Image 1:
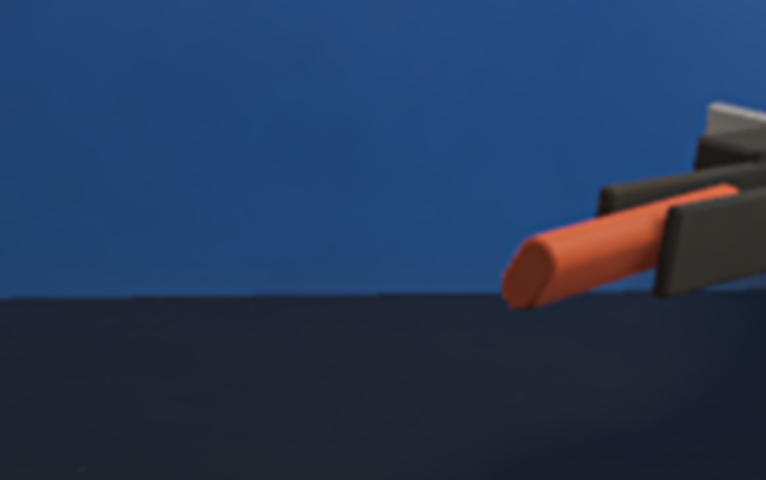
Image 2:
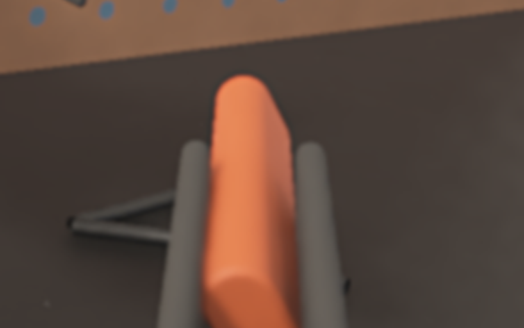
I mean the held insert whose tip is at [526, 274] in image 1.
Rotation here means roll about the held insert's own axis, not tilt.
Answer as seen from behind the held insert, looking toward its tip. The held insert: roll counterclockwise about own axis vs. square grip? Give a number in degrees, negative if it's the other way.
26.5
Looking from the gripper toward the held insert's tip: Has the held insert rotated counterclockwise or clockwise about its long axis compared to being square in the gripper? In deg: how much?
counterclockwise, 26.5°
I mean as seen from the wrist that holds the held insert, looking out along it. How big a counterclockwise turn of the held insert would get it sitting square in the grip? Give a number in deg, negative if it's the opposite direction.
-26.5
